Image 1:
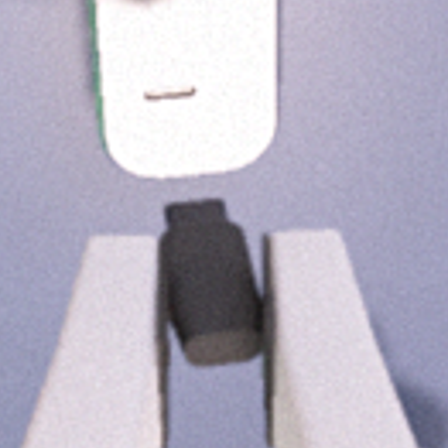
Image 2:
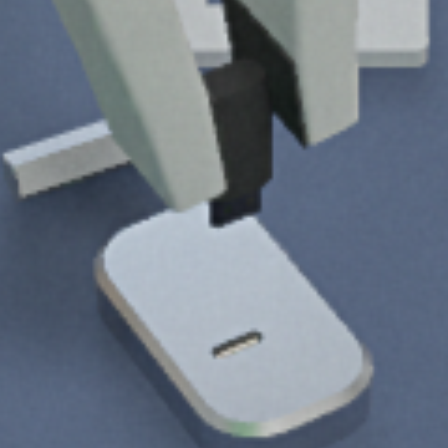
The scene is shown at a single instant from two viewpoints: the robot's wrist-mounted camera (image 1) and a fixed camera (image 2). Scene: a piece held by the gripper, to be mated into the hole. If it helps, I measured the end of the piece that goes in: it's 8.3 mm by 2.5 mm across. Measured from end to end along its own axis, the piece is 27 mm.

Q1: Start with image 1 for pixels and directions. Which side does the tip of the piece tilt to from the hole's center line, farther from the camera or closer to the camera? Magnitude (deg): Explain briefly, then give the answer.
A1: Tip at (193, 206)
20 mm back along its center line: (215, 309)
If it were straight, that would be at (215, 310)
The difference has a component of 0.3 px closer to the camera
At about 5.65 px/mm, that's 0.3 / 5.65 = 0.1 mm
Its rear end leans asin(0.1 / 20) = 0° that way
Answer: 0°
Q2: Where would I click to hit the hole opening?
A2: (170, 93)
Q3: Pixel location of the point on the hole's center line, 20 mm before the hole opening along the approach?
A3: (187, 175)
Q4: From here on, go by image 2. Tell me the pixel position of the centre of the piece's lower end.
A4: (234, 216)
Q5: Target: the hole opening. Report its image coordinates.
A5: (237, 344)
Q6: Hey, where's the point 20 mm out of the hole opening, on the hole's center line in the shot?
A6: (235, 250)
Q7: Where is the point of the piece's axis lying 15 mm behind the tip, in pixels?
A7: (233, 139)
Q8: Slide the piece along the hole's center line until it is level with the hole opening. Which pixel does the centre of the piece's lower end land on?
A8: (237, 344)
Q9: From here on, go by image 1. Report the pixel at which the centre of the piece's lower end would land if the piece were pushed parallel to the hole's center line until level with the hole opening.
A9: (170, 93)
